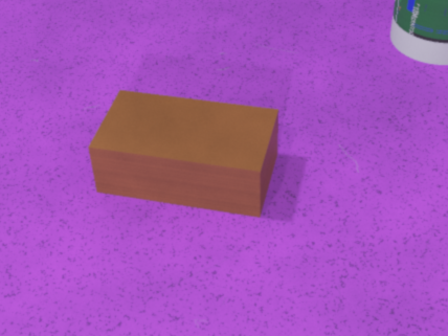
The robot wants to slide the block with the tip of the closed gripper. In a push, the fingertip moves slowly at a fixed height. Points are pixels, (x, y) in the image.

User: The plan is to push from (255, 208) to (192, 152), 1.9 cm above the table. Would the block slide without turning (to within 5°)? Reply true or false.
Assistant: false
